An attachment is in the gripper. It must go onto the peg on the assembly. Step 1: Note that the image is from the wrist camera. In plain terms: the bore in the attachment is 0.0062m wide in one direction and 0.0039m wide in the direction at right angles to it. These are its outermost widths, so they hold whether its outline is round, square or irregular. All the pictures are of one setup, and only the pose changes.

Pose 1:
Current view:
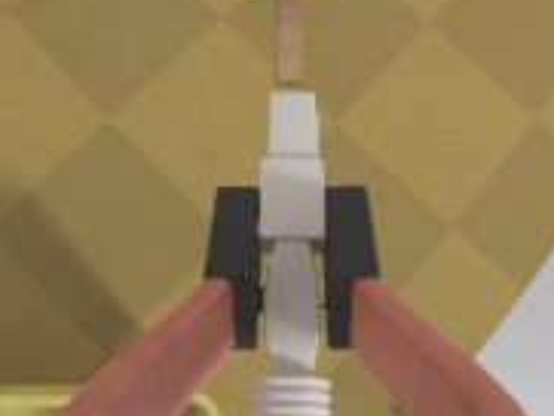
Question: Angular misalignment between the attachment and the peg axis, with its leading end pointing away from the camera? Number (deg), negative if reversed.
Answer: 19
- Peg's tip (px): [288, 84]
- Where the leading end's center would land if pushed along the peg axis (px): [292, 84]

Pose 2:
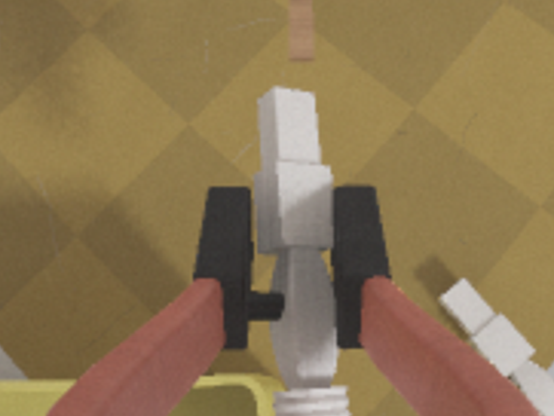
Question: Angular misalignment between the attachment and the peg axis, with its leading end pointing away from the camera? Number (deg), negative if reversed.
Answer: 8
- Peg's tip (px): [301, 60]
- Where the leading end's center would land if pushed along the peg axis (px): [285, 54]

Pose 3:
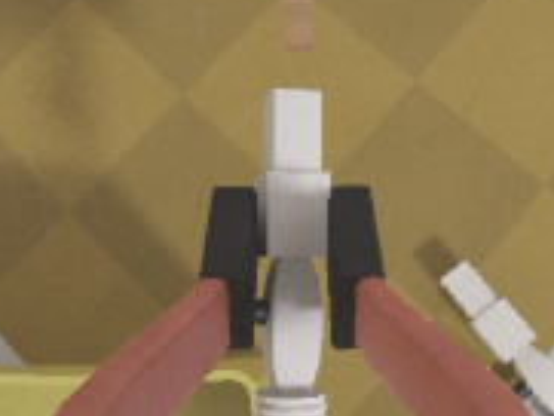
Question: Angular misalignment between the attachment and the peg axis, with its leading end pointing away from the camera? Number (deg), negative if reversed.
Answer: 0
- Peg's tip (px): [298, 48]
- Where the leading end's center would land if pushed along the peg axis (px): [292, 48]
